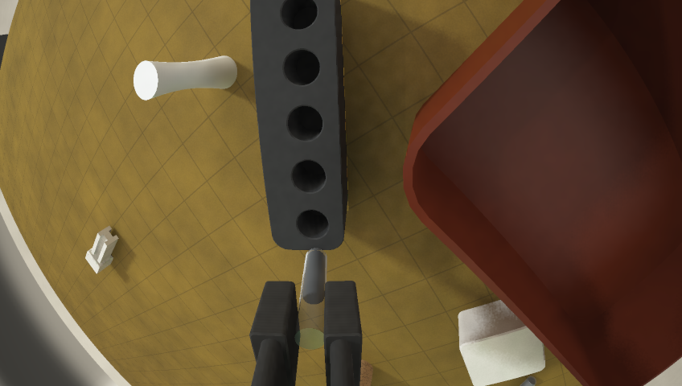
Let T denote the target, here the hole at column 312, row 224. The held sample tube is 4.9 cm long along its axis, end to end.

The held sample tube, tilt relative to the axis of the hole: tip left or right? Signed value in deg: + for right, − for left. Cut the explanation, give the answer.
-4
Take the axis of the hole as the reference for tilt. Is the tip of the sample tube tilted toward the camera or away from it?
away
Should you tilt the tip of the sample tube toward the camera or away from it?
toward
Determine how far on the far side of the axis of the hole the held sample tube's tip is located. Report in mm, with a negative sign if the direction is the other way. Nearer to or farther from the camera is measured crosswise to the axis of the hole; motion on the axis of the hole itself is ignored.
14
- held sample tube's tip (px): (316, 256)
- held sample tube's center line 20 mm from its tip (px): (314, 283)
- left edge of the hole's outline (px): (297, 220)
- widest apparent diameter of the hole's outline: 32 px
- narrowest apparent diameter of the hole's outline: 28 px
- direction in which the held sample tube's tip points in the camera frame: [-0.03, -0.31, 0.95]
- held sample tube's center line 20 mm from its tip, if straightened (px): (309, 286)
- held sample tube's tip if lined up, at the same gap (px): (312, 225)
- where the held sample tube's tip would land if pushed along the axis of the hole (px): (316, 255)
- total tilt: 6°
